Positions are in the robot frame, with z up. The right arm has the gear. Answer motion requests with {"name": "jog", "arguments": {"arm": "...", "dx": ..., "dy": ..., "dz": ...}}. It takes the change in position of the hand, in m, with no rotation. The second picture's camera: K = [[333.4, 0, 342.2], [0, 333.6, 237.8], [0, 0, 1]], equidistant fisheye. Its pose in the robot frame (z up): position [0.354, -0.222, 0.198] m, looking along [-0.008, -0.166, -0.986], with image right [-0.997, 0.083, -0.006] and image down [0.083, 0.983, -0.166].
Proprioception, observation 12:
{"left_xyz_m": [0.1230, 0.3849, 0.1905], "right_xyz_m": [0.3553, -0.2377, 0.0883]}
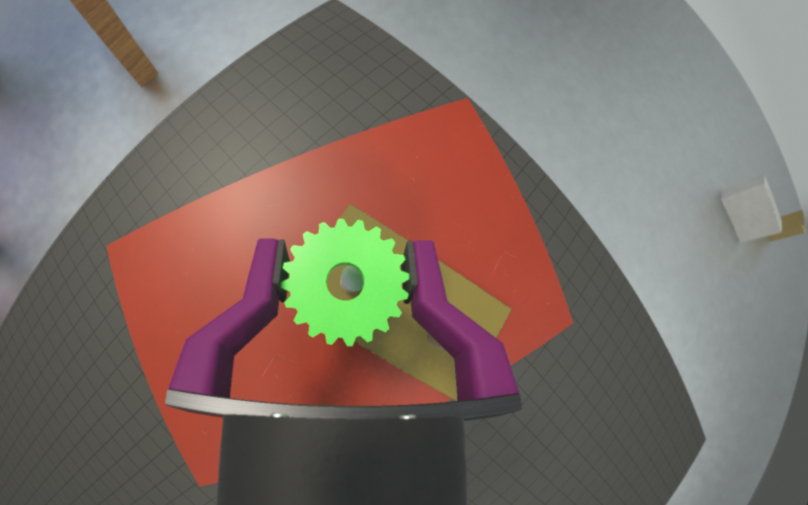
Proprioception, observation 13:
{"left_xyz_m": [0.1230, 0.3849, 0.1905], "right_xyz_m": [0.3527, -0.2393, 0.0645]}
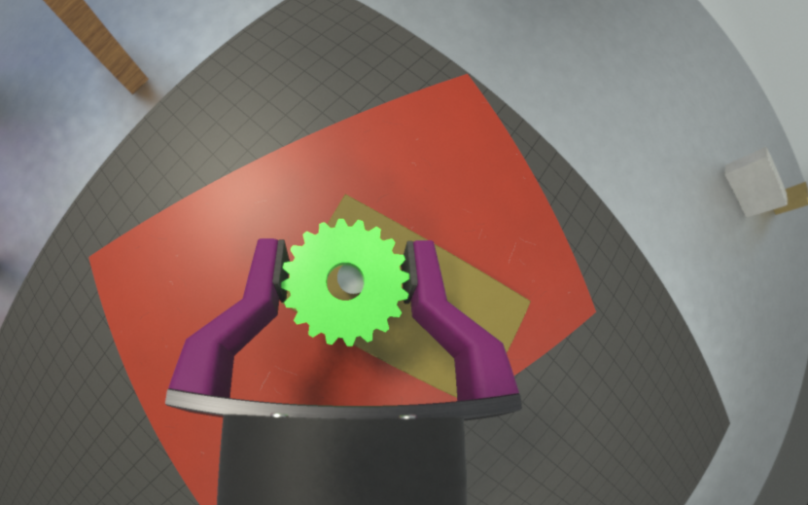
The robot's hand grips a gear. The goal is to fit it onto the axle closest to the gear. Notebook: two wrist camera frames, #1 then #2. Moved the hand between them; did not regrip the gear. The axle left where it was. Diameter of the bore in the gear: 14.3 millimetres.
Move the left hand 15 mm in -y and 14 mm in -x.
{"name": "jog", "arguments": {"arm": "left", "dx": -0.0140, "dy": -0.0150, "dz": 0.0000}}

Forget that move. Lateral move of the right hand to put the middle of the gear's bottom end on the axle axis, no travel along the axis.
{"name": "jog", "arguments": {"arm": "right", "dx": -0.0036, "dy": -0.0023, "dz": 0.0000}}
